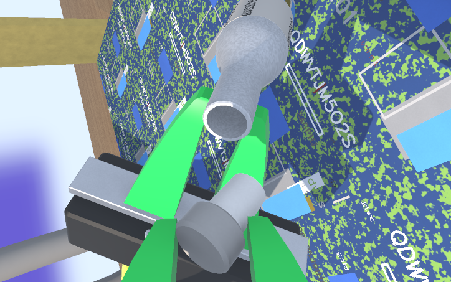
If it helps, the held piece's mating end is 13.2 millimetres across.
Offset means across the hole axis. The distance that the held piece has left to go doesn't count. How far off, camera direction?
12 mm too far from the camera.
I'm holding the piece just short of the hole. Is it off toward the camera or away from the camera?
It's off away from the camera.
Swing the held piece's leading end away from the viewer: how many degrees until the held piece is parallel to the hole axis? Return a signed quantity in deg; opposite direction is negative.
+3.7
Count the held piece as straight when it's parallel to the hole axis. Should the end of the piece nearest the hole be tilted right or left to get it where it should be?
left
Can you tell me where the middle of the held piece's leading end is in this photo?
[248, 188]
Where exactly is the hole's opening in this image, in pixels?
[226, 122]
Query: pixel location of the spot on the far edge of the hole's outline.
[223, 137]
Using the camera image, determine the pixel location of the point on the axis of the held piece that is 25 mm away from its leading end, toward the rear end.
[201, 246]
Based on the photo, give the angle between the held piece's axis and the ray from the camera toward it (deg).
54.4 degrees
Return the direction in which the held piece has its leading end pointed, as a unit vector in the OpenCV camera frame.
[0.59, -0.48, 0.65]
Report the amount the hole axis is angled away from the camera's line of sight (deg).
40.1 degrees
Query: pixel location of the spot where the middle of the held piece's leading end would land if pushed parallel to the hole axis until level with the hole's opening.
[255, 157]
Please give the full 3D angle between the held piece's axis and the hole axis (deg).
21.5 degrees
